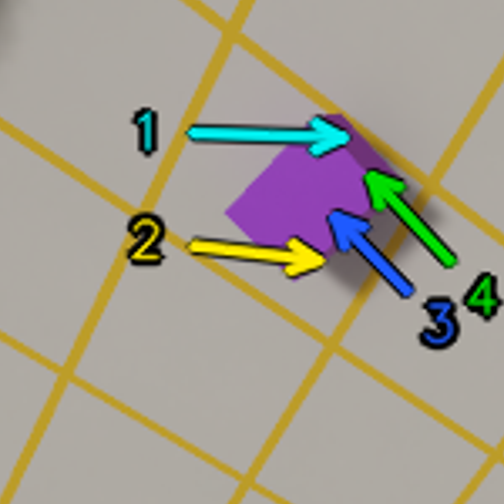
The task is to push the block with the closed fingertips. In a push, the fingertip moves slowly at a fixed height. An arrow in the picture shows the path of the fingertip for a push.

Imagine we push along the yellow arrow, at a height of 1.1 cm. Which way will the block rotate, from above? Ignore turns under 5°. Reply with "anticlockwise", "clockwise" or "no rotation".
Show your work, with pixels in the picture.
The push goes from [194, 245] to [317, 260].
In the picture, it goes mostly right.
The center of mass is at [317, 197].
The push's line passes below the center of mass.
Pushing right, below the center of mass, turns it counterclockwise.
Answer: anticlockwise
